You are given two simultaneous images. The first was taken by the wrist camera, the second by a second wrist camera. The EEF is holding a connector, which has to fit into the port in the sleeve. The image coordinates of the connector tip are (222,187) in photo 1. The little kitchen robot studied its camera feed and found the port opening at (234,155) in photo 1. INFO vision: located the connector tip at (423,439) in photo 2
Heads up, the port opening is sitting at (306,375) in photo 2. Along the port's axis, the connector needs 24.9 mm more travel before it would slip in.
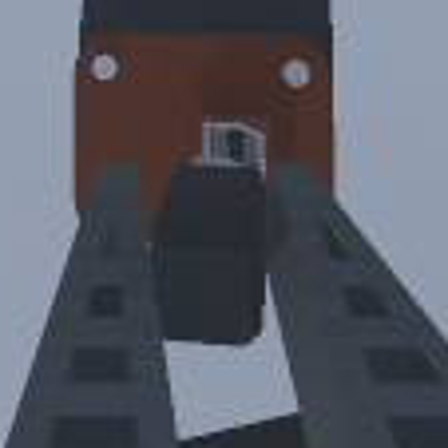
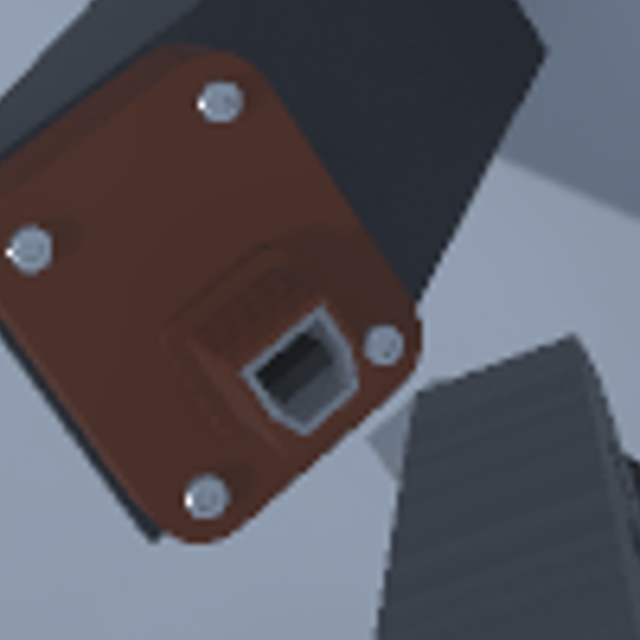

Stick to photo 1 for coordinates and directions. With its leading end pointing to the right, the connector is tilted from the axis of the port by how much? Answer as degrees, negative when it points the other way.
0.0
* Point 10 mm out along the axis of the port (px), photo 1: (231,169)
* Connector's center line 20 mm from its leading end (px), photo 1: (214,229)
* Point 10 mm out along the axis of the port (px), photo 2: (348,403)
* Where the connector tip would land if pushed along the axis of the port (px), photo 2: (308,365)
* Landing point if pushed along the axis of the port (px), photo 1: (229,150)
